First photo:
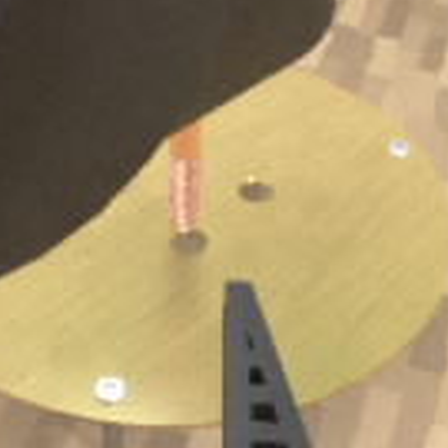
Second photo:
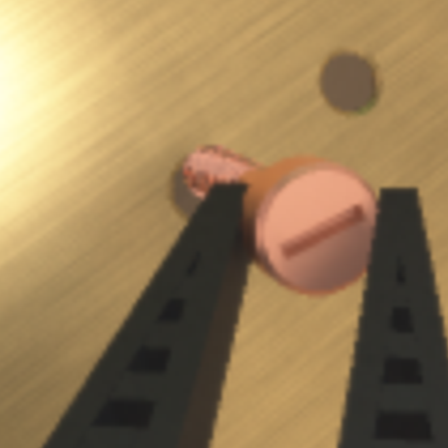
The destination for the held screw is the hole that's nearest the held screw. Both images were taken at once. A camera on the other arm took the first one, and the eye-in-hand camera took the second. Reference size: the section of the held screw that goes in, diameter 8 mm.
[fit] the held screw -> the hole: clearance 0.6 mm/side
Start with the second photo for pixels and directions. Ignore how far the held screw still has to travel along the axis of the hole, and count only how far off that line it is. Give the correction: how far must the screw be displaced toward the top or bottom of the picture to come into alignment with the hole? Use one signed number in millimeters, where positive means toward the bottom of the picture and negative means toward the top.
+2.7 mm
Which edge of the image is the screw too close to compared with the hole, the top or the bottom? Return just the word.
top
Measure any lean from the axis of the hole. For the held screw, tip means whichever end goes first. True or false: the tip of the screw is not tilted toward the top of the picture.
False
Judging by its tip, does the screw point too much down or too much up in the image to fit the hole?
up
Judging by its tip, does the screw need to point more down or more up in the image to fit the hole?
down
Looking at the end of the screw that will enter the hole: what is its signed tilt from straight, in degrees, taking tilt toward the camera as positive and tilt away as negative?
-2°
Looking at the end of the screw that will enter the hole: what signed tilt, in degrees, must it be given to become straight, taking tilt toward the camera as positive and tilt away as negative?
2°
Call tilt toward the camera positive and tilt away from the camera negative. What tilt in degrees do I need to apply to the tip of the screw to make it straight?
+2°
